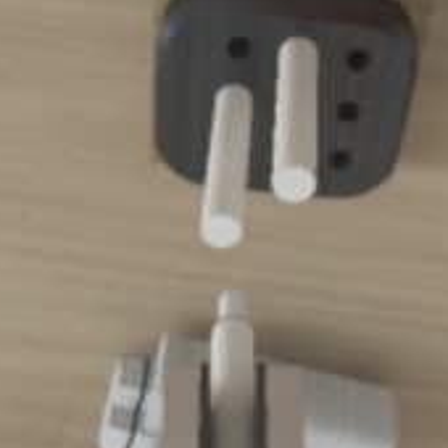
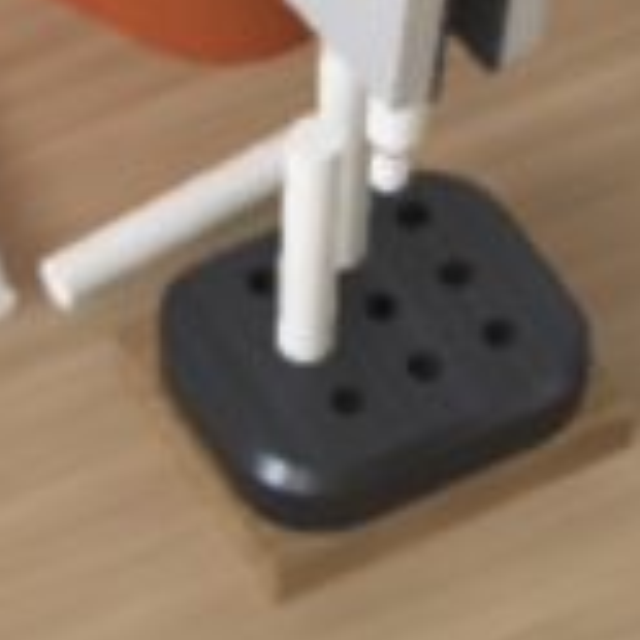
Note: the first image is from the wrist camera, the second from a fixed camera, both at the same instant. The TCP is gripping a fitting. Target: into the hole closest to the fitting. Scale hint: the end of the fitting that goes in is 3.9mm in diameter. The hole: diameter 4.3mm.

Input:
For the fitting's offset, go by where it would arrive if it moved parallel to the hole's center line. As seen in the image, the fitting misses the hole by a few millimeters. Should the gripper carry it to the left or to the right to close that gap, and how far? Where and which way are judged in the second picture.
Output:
To the left, 2.9 mm
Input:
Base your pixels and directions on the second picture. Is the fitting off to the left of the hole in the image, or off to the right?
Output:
It's off to the right.
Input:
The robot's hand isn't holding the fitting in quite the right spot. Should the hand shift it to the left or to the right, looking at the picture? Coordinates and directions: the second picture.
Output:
It should shift it to the left.
